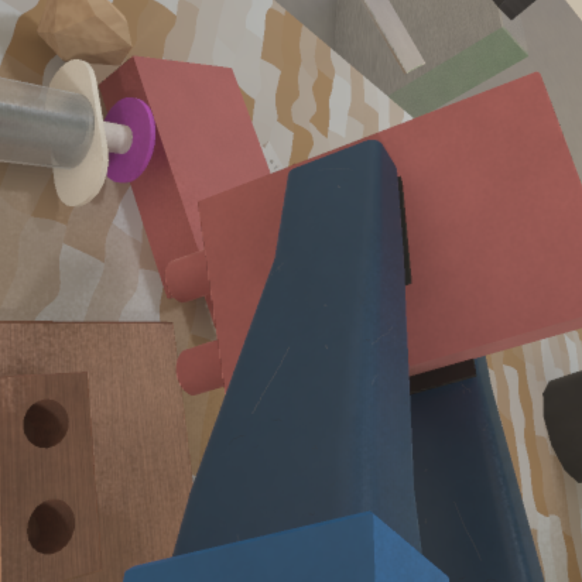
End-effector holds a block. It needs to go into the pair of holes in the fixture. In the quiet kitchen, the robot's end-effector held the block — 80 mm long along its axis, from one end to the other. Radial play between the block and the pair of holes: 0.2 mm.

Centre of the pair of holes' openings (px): (49, 473)
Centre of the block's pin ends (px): (182, 326)
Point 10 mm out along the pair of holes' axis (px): (78, 462)
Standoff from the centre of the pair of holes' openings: 25 mm
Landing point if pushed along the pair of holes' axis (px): (108, 362)
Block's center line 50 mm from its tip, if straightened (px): (376, 231)

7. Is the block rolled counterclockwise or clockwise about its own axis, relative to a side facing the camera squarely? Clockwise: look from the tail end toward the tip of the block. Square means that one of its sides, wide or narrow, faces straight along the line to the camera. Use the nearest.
Clockwise

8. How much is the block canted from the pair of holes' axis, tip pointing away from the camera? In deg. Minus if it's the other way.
-15.8

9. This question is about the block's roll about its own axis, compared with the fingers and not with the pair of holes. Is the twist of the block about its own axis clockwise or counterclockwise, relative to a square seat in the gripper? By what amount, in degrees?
Counterclockwise, 27.7 degrees

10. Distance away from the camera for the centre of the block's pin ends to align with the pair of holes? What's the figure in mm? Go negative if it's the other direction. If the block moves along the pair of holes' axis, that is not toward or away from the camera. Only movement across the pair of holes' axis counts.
-19

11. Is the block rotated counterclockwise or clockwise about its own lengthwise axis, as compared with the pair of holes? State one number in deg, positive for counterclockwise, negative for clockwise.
0.8
